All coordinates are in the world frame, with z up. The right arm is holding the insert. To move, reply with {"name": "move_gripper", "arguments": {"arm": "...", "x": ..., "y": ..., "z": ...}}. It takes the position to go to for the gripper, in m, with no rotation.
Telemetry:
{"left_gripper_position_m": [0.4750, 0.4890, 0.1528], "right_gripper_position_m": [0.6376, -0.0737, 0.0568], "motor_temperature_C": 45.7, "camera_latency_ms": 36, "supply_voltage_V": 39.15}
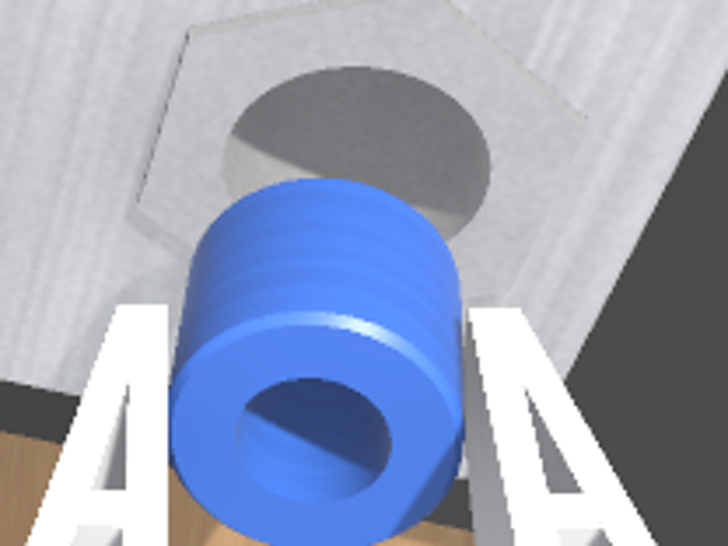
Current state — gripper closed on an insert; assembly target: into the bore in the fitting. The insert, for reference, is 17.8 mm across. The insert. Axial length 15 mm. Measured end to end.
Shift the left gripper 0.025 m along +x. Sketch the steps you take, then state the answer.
Now at [0.4750, 0.4890, 0.1528]
Move by [0.0250, 0.0000, 0.0000]
x: 0.4750 + 0.0250 = 0.5000
y: 0.4890 + 0.0000 = 0.4890
z: 0.1528 + 0.0000 = 0.1528
=> {"name": "move_gripper", "arguments": {"arm": "left", "x": 0.5000, "y": 0.4890, "z": 0.1528}}
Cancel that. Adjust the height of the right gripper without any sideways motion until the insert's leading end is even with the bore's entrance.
{"name": "move_gripper", "arguments": {"arm": "right", "x": 0.6376, "y": -0.0737, "z": 0.0478}}
